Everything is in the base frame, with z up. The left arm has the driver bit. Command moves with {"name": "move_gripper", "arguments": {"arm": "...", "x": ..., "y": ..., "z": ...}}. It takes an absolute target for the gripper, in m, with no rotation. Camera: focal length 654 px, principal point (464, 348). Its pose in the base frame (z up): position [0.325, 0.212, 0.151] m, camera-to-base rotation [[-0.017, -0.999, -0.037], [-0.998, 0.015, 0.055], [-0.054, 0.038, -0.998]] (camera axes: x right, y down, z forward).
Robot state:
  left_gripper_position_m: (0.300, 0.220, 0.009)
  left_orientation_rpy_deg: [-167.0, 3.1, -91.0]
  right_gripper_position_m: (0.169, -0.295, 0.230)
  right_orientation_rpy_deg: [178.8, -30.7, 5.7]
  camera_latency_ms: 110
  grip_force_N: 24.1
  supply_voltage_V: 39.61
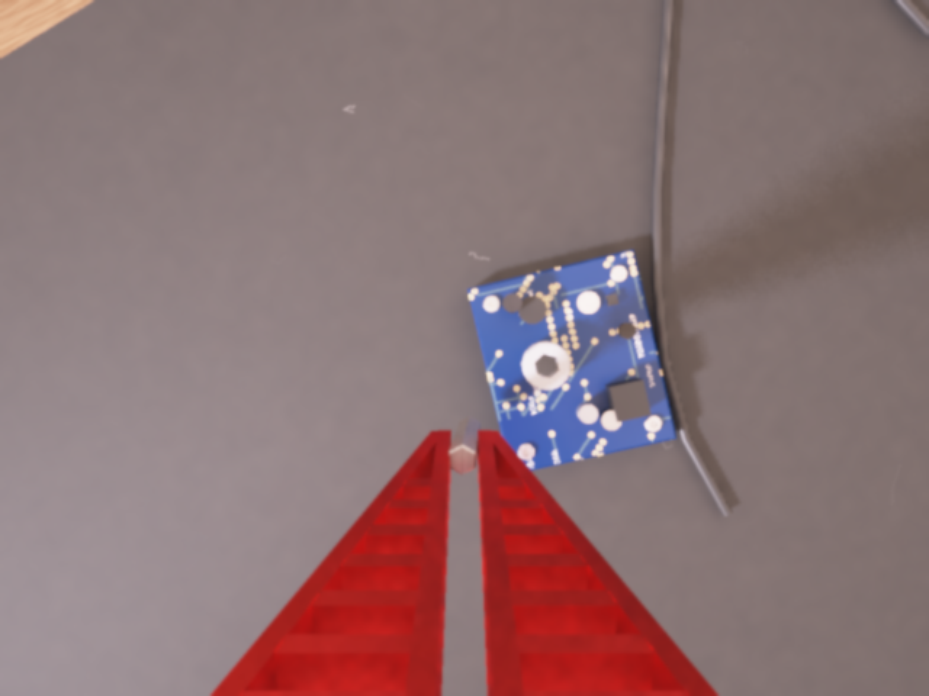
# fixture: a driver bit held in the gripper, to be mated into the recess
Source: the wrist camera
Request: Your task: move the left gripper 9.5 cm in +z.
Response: {"name": "move_gripper", "arguments": {"arm": "left", "x": 0.300, "y": 0.220, "z": 0.104}}
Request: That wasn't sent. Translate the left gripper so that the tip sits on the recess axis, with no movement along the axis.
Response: {"name": "move_gripper", "arguments": {"arm": "left", "x": 0.315, "y": 0.200, "z": 0.009}}
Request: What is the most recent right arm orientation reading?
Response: [178.8, -30.7, 5.7]
